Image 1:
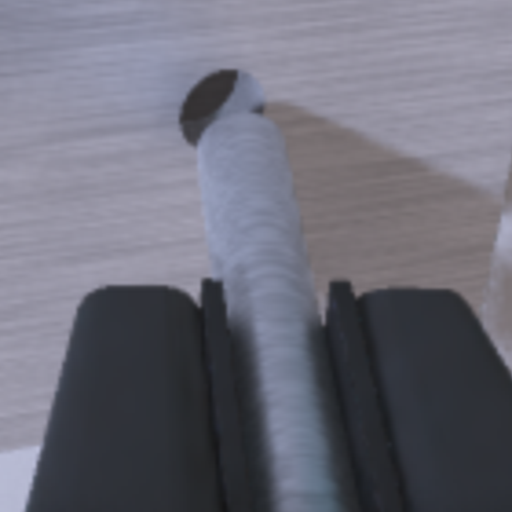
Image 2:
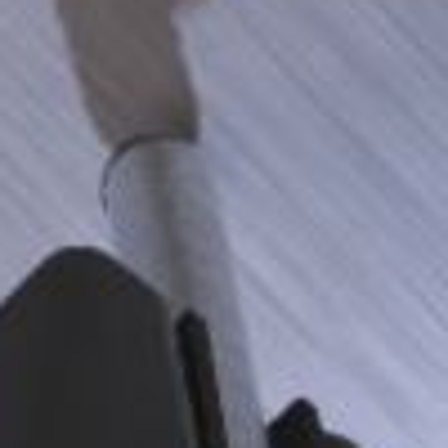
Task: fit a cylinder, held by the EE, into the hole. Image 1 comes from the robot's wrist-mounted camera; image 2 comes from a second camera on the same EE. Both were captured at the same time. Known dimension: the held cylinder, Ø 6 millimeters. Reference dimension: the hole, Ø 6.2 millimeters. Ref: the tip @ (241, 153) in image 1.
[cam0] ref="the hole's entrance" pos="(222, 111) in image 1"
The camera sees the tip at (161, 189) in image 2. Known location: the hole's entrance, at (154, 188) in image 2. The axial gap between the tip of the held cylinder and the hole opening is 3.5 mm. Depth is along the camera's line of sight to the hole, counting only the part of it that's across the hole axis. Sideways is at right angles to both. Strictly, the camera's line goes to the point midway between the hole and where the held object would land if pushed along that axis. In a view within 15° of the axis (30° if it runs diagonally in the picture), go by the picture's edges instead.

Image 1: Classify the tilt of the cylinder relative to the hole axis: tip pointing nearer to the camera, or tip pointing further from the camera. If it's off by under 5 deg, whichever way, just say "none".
Further
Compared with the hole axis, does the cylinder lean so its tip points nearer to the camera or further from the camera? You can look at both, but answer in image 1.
Further
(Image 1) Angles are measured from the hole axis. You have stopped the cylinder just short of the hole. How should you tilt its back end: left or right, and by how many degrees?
Right, 14°
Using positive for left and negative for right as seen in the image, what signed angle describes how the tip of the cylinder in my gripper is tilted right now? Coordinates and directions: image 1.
-14°
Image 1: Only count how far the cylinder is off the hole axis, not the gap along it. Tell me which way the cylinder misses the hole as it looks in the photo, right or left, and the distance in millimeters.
Left, 0.8 millimeters
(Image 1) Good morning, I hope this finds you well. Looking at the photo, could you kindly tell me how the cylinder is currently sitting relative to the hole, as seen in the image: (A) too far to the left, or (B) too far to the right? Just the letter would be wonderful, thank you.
A
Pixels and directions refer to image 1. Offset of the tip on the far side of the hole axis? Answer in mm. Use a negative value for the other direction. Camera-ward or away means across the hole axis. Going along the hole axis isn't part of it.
1.0
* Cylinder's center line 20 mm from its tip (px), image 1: (268, 320)
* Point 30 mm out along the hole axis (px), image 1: (430, 357)
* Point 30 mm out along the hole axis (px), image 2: (49, 371)
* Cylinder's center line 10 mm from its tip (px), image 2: (176, 284)
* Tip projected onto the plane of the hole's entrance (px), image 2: (170, 172)
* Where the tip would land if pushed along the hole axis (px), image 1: (221, 128)
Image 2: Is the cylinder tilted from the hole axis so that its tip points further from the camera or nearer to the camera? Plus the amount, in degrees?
5 deg nearer
